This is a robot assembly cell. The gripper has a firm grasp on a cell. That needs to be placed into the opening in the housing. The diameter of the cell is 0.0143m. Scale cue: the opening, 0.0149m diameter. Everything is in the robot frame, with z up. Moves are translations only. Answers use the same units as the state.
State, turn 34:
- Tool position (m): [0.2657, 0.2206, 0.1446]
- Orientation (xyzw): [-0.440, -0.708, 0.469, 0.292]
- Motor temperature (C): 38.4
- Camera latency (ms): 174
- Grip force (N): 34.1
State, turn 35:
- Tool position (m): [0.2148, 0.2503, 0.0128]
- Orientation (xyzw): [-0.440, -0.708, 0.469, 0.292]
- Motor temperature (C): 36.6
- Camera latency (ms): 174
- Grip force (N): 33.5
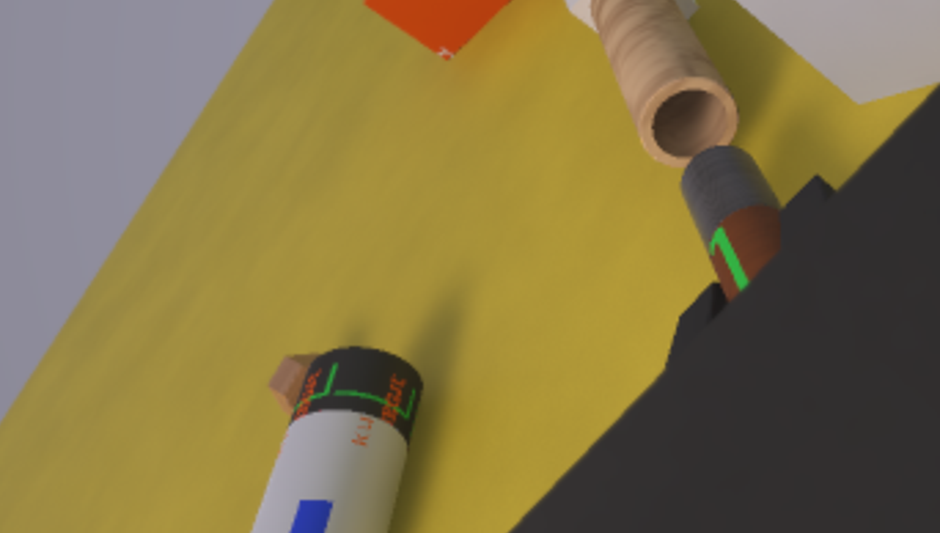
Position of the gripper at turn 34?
[0.2657, 0.2206, 0.1446]
